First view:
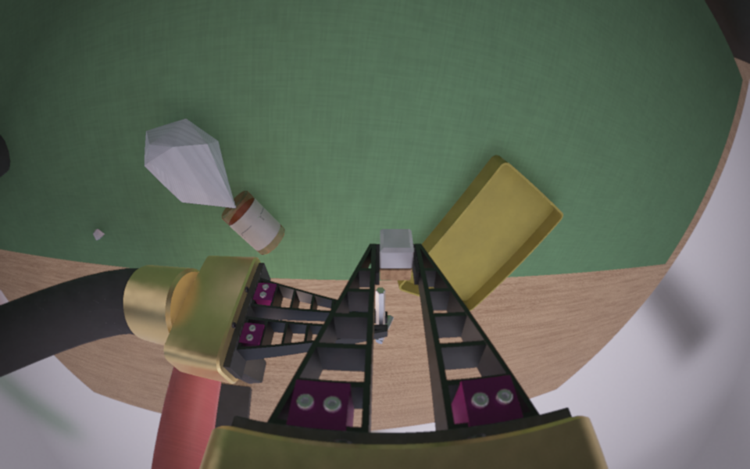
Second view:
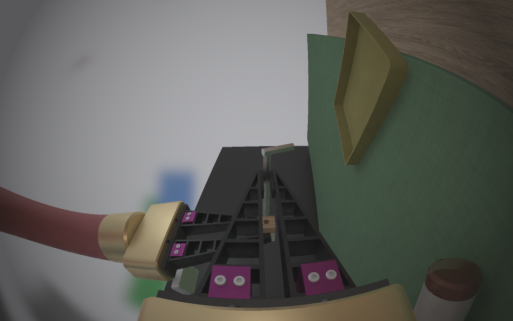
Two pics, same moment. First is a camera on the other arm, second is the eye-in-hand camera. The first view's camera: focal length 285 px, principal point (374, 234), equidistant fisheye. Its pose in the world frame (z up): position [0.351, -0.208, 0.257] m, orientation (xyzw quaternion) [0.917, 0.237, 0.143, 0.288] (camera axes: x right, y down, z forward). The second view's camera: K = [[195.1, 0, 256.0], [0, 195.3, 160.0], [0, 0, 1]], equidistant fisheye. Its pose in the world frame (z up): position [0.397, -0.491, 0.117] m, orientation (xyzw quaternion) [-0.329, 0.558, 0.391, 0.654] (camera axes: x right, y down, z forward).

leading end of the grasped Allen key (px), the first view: (380, 290)
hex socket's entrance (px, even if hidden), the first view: (394, 268)
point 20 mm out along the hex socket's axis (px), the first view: (393, 289)
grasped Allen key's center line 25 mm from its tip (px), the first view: (380, 312)
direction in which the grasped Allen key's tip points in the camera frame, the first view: [-0.01, -0.75, -0.66]
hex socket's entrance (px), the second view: (266, 221)
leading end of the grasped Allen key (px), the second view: (265, 214)
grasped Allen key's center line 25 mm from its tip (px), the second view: (266, 193)
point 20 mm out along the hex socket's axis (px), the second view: (266, 207)
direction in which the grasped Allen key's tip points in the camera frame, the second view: [0.01, 0.88, 0.48]
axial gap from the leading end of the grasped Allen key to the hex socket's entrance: 0.019 m
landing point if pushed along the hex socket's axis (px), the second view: (265, 227)
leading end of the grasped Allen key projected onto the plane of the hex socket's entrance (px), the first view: (380, 270)

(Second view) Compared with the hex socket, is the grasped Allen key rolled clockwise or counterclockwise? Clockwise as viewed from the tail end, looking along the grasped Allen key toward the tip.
counterclockwise

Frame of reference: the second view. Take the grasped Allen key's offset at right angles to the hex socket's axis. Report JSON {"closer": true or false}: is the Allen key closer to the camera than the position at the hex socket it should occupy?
{"closer": true}

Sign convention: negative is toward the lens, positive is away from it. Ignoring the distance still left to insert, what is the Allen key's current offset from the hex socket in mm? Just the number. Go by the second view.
-8
